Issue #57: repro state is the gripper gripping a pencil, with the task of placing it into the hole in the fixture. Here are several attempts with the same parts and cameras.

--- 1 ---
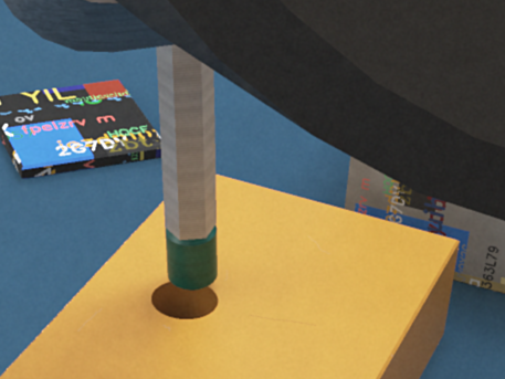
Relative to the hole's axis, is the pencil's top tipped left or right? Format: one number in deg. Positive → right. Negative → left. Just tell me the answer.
-4
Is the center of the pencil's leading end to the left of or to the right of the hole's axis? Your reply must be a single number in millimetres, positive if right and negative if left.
1.2
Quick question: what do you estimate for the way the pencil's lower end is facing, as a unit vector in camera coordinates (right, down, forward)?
[0.04, 0.77, 0.64]

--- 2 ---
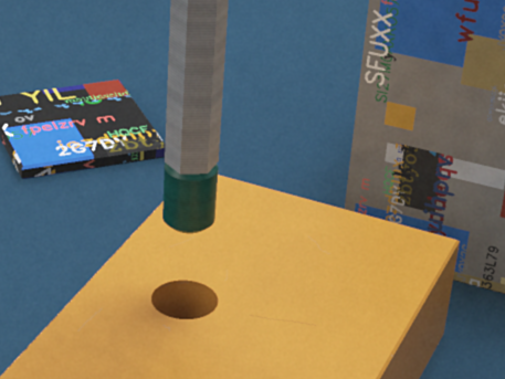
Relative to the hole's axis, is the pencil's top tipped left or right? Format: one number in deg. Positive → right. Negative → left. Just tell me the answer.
0
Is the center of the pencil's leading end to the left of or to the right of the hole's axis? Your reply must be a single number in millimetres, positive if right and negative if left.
0.0
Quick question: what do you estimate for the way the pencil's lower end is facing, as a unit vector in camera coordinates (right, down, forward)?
[-0.03, 0.83, 0.56]

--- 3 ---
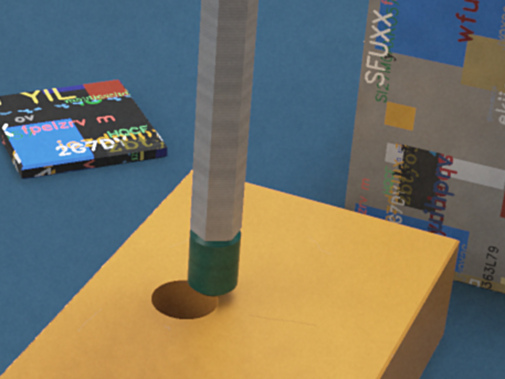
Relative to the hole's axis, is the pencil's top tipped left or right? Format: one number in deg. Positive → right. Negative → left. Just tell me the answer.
0
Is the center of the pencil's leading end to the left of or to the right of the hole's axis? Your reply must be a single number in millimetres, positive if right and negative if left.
4.7
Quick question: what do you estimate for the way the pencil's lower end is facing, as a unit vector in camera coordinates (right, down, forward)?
[-0.03, 0.83, 0.56]

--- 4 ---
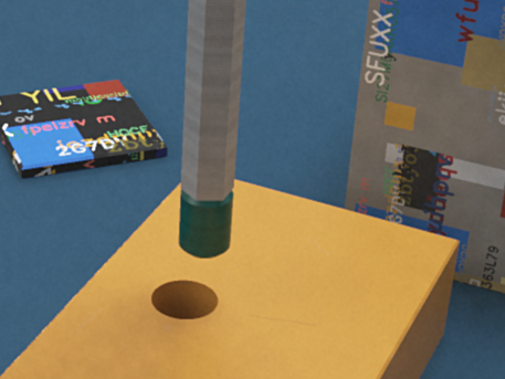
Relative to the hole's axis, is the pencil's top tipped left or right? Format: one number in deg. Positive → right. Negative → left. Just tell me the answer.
0
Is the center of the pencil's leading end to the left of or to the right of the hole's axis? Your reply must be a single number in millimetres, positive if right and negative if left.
2.9
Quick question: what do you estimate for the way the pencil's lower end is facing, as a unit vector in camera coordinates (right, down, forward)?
[-0.03, 0.83, 0.56]
